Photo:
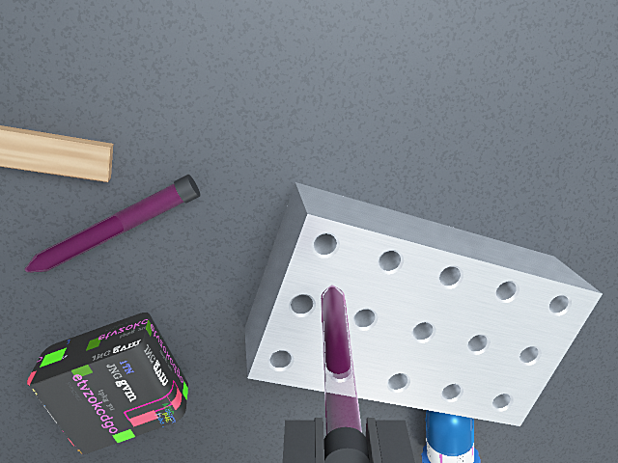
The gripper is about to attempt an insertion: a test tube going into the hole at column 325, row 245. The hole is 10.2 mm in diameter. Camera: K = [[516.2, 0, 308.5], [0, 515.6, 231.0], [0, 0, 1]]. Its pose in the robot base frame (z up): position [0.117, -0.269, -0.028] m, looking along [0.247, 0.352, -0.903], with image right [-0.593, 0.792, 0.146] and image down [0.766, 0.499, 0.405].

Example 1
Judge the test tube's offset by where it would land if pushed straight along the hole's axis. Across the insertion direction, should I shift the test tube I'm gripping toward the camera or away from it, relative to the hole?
I should shift it toward the camera.
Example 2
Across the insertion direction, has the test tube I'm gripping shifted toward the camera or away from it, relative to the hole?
It has shifted away from the camera.
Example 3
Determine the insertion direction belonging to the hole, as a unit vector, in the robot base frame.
[0.00, 0.00, -1.00]
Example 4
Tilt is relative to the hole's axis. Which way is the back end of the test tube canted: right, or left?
It's canted left.
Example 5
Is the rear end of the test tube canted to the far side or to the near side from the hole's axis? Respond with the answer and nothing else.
Near side
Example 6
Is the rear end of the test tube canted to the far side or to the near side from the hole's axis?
Near side
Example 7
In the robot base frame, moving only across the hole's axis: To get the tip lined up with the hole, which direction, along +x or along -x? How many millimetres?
9 mm -x
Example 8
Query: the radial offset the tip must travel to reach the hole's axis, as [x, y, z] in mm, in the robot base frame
[-8.9, -6.5, 0.0]
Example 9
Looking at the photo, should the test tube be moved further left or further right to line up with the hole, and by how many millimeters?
Further right, 4 mm
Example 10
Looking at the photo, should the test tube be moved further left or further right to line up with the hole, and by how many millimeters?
Further right, 4 mm
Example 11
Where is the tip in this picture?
(332, 287)
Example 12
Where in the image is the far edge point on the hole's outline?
(329, 255)
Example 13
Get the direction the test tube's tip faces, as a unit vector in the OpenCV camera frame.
[0.00, -0.40, 0.92]
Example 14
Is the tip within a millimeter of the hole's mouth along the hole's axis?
No
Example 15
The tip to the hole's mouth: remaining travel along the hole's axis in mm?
17 mm
